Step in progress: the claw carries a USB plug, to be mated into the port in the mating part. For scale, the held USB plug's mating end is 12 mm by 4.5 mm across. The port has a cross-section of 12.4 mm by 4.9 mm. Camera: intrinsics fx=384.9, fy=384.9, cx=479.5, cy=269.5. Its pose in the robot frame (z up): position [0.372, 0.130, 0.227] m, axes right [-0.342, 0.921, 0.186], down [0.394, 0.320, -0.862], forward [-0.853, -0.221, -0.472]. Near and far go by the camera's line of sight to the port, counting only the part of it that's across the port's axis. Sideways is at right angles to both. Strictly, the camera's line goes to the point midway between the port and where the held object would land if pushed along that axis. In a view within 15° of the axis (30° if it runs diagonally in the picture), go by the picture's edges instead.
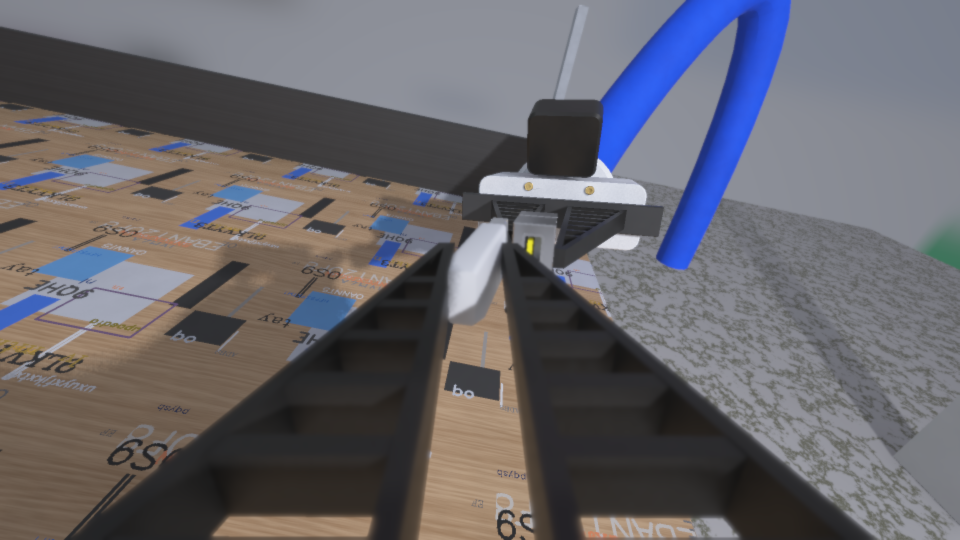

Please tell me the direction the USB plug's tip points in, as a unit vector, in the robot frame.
[-0.99, -0.11, -0.09]
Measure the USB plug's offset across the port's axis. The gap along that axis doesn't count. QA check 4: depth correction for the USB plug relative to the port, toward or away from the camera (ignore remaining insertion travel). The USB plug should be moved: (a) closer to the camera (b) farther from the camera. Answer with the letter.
b
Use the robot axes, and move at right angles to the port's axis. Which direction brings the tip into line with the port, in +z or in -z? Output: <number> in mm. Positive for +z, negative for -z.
-3
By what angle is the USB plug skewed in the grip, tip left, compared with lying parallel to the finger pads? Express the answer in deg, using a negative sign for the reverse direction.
-12.6
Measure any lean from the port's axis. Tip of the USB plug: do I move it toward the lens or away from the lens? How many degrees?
Away from the lens, 3.2°
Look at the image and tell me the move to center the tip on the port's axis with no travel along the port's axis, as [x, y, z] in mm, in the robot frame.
[-0.7, 10.5, -3.2]
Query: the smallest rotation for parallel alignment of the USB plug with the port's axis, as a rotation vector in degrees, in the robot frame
[0, -3, 0]
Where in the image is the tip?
(499, 237)
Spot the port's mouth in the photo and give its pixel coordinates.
(531, 257)
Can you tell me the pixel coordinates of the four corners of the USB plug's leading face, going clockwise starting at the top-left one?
(493, 217), (508, 218), (506, 257), (491, 256)
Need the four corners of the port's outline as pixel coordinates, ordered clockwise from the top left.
(525, 235), (541, 237), (538, 277), (522, 275)
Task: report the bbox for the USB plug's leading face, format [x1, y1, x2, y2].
[491, 217, 508, 257]
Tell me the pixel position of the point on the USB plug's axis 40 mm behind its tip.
(466, 291)
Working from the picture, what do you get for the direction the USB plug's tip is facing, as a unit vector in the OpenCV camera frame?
[0.22, -0.35, 0.91]
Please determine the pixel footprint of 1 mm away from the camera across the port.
3.3
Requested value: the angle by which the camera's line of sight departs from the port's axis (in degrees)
15.9°
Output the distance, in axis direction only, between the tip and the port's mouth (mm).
0 mm
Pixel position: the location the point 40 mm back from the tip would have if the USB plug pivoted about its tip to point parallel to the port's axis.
(467, 281)
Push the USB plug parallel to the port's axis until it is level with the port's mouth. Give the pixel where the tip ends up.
(500, 237)
